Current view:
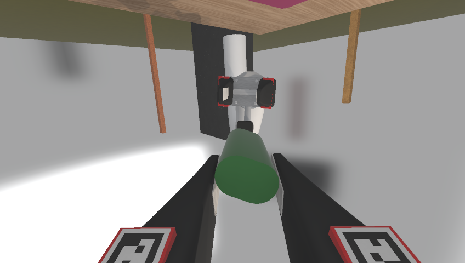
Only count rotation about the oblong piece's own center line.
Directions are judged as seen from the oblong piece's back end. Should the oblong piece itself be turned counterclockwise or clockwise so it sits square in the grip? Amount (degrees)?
21 deg counterclockwise
